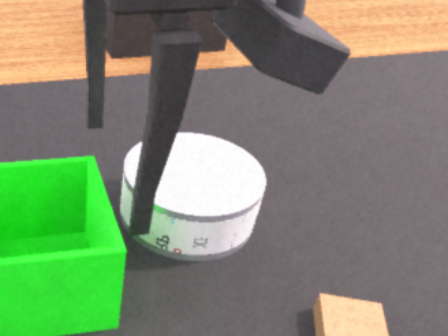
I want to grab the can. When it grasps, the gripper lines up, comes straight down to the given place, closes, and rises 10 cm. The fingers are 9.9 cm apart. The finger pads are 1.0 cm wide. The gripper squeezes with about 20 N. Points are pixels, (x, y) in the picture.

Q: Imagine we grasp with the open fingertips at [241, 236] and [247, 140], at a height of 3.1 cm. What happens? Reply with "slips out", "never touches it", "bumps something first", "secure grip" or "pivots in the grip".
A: slips out
